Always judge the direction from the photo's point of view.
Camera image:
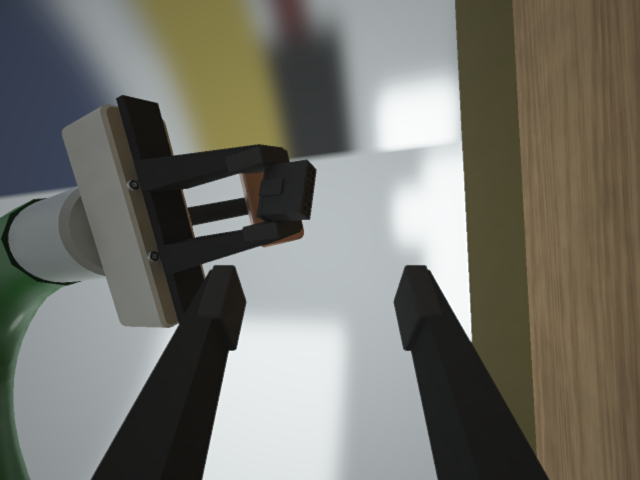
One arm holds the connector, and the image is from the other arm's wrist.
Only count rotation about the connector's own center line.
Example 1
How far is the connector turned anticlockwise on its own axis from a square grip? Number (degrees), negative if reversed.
-28
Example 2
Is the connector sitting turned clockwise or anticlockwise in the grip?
clockwise
